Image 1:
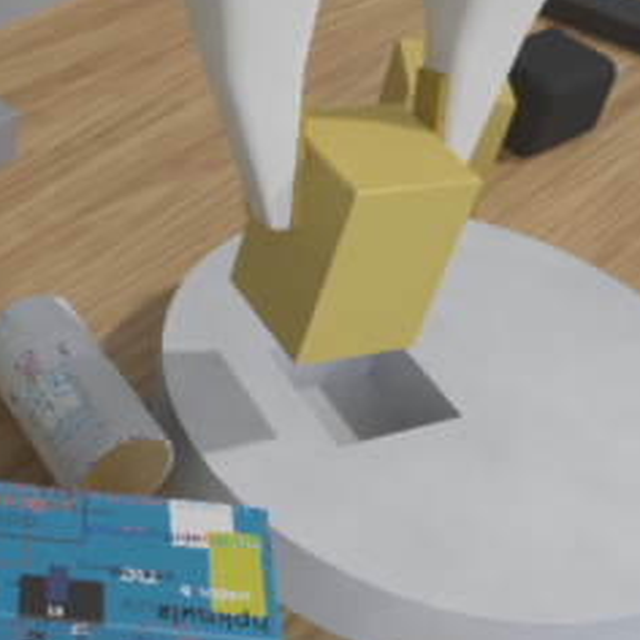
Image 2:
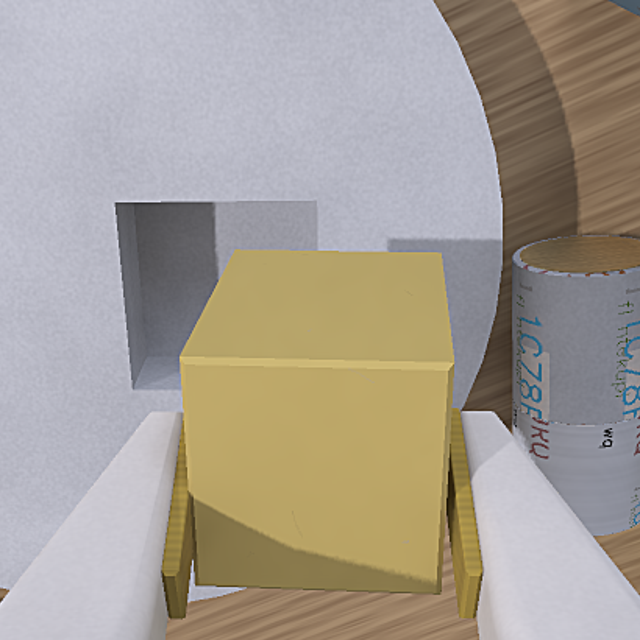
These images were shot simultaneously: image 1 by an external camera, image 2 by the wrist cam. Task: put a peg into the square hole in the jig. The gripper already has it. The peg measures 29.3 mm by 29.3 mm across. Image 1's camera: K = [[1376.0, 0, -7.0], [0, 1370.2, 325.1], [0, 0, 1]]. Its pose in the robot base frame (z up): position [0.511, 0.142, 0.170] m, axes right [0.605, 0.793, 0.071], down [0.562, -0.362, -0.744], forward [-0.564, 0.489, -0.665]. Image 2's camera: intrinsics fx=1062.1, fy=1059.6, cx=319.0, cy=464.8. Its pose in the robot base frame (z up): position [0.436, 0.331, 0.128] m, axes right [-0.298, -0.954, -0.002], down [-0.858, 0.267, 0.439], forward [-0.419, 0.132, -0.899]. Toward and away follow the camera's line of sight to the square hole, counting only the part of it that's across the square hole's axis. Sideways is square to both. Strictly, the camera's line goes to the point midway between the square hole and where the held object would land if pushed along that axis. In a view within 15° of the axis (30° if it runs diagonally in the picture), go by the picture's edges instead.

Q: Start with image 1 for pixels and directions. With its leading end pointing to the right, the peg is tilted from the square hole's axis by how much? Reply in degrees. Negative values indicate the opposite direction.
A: -2.3

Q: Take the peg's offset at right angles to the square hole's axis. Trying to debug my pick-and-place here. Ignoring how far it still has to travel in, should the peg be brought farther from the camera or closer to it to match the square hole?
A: Farther

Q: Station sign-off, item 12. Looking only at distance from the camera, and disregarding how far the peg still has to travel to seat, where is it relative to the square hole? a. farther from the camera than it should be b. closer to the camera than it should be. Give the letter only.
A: b

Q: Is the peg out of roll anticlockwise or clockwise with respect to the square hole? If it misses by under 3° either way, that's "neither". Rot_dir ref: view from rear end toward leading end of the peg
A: neither

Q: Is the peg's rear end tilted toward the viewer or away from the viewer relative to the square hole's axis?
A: away

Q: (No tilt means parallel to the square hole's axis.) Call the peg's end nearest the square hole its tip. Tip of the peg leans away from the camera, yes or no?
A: No
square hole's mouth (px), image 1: [362, 382]
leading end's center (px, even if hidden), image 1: [318, 314]
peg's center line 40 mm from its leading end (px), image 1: [374, 160]
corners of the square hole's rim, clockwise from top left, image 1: [265, 349], [384, 324], [463, 416], [338, 447]
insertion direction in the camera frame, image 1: [-0.07, 0.74, 0.66]
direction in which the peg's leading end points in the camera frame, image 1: [-0.13, 0.76, 0.63]
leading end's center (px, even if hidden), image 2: [337, 346]
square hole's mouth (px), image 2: [221, 299]
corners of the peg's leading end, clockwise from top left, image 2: [240, 252], [436, 255], [427, 434], [247, 429]
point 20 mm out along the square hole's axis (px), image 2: [210, 337]
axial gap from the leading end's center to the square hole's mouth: 26.8 mm
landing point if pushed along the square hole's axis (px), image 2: [335, 293]
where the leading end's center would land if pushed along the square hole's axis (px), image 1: [291, 401]

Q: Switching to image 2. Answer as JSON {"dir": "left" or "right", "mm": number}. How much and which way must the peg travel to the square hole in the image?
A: {"dir": "left", "mm": 19.3}

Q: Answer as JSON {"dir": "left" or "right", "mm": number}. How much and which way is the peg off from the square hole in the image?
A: {"dir": "right", "mm": 19.3}
